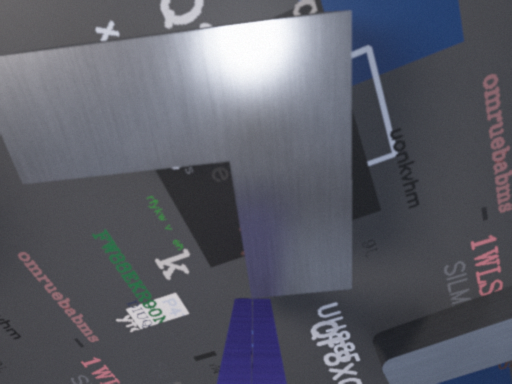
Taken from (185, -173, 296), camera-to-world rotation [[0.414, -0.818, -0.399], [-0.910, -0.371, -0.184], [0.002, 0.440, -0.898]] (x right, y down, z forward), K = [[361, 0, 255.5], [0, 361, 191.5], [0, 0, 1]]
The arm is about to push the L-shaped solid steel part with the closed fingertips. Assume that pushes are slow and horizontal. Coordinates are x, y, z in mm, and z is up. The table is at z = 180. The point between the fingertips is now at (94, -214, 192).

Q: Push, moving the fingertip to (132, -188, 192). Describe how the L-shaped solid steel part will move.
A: It slides along with almost no turn.
